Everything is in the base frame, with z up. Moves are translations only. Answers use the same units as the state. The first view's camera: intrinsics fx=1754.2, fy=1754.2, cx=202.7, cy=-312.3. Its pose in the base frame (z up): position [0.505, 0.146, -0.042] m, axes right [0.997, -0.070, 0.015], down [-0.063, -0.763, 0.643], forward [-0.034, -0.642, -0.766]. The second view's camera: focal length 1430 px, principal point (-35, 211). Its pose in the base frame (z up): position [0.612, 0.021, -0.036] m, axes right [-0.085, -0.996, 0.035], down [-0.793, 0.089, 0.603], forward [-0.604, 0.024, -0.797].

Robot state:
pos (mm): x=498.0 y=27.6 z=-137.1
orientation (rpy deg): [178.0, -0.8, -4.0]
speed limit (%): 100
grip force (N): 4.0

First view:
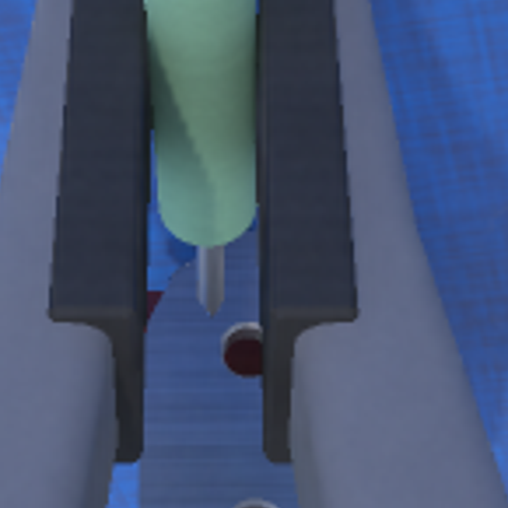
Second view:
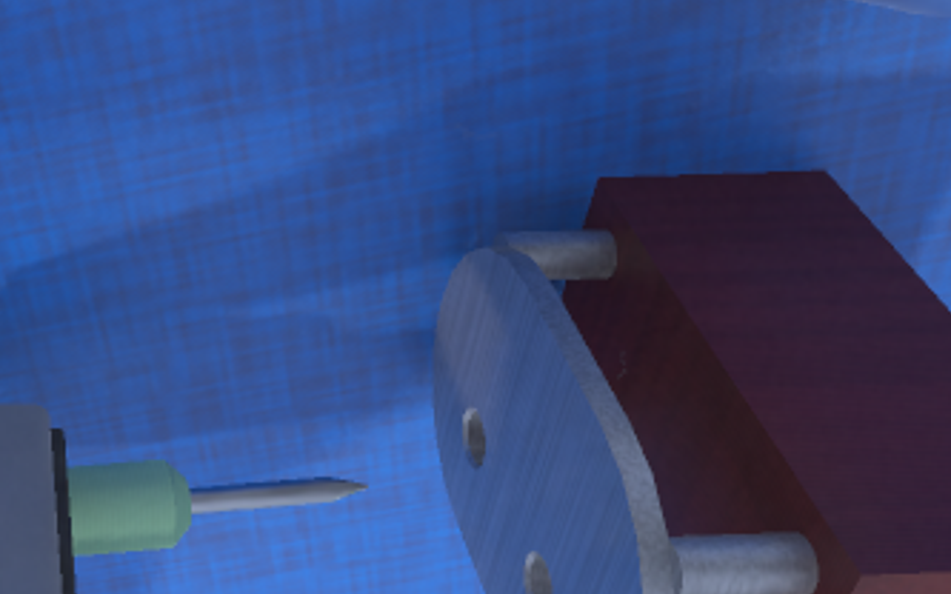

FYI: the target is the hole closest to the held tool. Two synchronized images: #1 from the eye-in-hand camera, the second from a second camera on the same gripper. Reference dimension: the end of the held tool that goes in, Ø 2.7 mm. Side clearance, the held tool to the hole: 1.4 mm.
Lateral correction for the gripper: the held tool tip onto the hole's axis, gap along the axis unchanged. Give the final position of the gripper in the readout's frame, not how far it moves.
x=501.9 y=27.3 z=-139.6
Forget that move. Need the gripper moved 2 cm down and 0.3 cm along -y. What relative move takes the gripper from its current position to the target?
x=0.0 y=-3.0 z=-20.0
